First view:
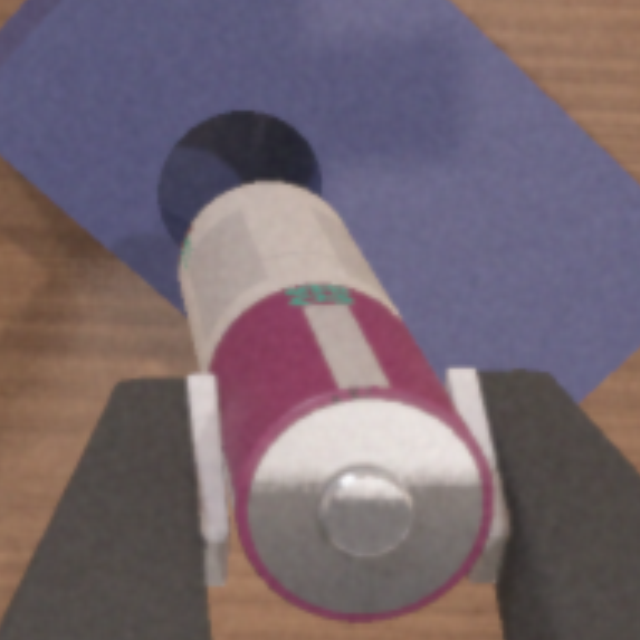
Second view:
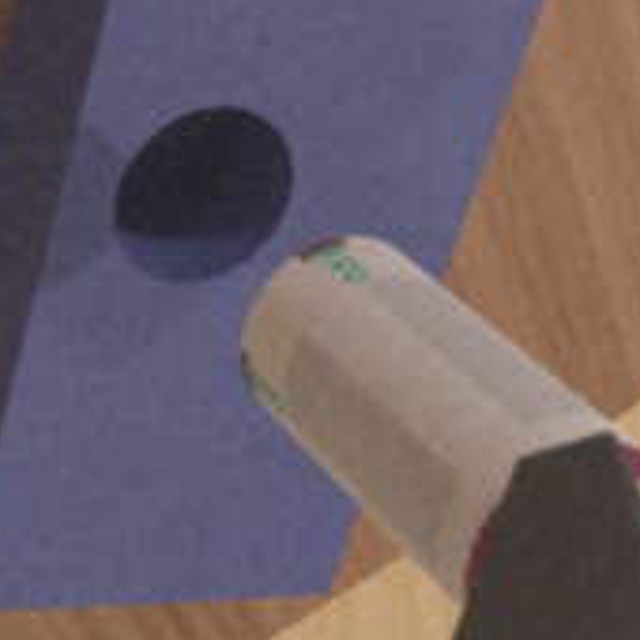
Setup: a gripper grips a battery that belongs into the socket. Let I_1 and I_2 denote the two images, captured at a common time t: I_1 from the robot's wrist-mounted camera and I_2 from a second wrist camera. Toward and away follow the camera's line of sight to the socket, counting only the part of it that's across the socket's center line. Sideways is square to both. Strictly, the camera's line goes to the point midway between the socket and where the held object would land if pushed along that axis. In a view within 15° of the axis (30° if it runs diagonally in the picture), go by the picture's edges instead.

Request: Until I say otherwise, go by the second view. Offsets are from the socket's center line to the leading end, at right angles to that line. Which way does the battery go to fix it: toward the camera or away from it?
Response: Away from the camera, 2.1 mm.
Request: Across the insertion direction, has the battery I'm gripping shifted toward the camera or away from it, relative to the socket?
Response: It has shifted toward the camera.
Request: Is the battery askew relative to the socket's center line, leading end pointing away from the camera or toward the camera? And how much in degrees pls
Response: Away, 4°
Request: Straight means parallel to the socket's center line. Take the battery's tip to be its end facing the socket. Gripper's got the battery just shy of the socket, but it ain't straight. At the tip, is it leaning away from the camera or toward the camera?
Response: Away
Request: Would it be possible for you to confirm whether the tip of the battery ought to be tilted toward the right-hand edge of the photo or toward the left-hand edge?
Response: It ought to be tilted toward the right-hand edge.
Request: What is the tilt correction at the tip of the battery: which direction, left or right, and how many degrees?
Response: Right, 3°
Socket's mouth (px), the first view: [239, 191]
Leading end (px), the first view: [265, 265]
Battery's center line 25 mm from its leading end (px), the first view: [294, 337]
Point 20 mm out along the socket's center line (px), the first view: [269, 239]
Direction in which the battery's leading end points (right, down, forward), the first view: [0.07, -0.28, 0.96]
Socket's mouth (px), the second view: [205, 197]
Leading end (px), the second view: [330, 328]
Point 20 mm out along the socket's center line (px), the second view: [293, 294]
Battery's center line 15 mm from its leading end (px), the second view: [413, 405]
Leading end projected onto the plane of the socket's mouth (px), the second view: [196, 182]
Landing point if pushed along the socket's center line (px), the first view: [222, 191]
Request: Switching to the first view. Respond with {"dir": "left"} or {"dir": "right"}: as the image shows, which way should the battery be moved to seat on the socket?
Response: {"dir": "right"}
